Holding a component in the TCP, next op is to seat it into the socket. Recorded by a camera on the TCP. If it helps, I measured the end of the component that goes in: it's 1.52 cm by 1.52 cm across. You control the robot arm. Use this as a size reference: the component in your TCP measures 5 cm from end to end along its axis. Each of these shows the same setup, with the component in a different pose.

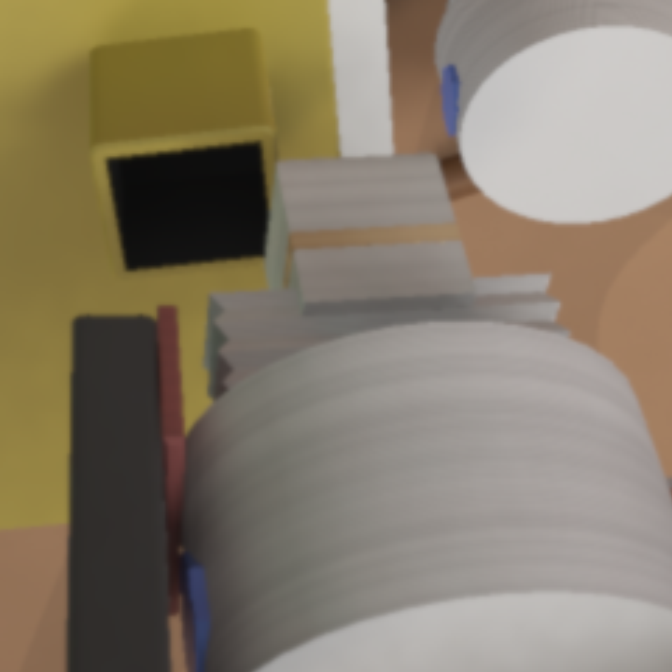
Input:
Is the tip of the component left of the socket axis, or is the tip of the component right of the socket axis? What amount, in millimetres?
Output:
right, 15.2 mm

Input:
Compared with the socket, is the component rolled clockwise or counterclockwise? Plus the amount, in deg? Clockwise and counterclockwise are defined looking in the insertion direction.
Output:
clockwise, 8°

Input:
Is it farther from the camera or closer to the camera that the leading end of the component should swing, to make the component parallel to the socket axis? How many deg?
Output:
farther, 9°

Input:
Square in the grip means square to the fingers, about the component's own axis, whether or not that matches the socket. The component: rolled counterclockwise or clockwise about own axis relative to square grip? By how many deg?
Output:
0°

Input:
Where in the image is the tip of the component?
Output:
(346, 206)

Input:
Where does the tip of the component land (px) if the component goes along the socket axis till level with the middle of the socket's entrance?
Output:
(339, 166)

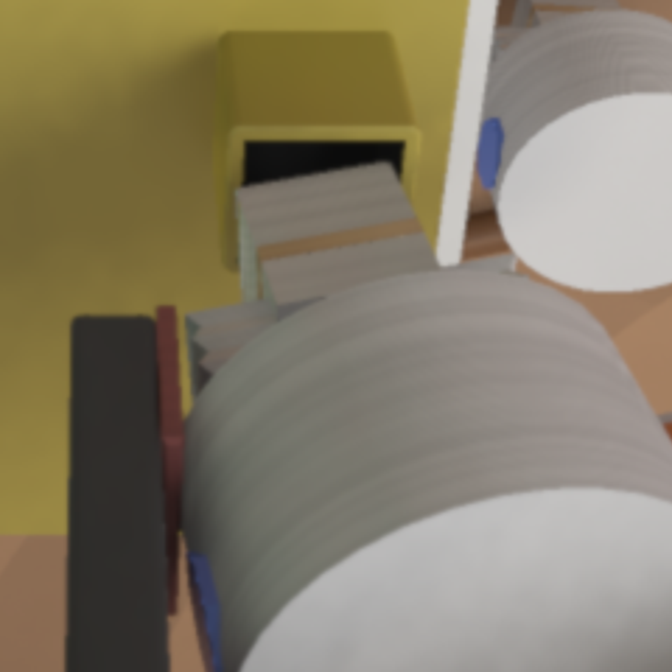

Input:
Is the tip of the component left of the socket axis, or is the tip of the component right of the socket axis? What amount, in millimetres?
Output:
left, 1.1 mm

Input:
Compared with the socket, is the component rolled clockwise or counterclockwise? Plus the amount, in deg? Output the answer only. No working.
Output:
counterclockwise, 5°

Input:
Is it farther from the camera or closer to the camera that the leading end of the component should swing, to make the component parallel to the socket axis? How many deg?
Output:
farther, 2°

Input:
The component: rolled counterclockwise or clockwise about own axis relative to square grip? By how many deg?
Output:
counterclockwise, 5°

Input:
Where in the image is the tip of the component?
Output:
(312, 232)

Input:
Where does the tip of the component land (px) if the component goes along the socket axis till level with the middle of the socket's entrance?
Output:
(310, 219)
